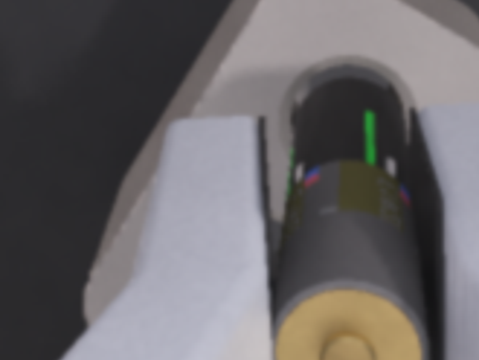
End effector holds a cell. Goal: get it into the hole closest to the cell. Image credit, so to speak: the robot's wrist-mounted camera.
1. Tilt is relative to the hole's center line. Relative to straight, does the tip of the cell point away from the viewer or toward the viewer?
toward

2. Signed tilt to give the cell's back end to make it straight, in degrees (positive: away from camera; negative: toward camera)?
-5.3°

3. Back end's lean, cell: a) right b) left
b

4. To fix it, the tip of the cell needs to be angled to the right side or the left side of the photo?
It needs to be angled to the left side.

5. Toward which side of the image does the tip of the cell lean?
Right

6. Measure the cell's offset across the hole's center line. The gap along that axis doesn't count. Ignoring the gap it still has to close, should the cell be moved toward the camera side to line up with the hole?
No
